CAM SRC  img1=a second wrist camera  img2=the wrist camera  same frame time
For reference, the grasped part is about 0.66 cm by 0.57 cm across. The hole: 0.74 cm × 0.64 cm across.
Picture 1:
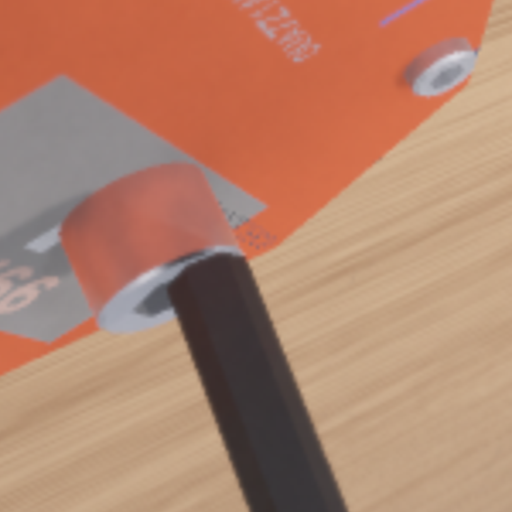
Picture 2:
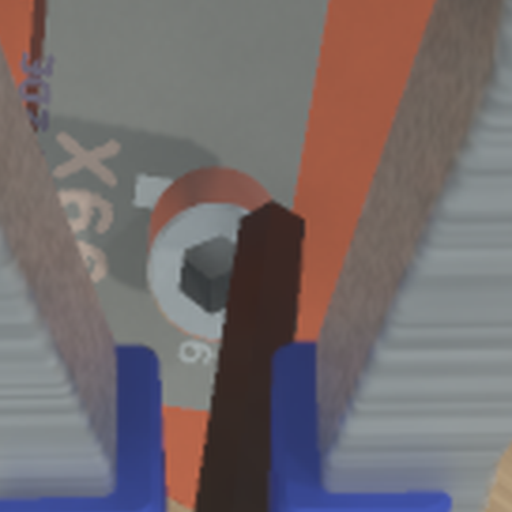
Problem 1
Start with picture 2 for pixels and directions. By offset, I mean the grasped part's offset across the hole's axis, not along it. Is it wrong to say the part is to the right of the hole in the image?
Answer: No
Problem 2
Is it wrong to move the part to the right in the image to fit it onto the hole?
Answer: Yes
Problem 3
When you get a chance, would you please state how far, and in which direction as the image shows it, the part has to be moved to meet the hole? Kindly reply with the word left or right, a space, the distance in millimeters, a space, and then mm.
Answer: left 5 mm
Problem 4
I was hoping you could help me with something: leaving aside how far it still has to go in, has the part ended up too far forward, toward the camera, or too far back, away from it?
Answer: forward
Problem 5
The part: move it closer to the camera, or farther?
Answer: Farther
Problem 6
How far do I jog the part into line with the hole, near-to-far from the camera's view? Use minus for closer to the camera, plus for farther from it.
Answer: +4 mm
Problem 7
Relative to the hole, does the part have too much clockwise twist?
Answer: No.
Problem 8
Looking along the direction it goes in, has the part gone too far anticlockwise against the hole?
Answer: Yes
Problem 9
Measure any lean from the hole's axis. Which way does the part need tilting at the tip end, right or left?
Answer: Left
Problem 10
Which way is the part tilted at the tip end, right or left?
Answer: Right
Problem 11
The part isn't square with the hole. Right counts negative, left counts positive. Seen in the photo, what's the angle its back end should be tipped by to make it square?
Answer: -4°
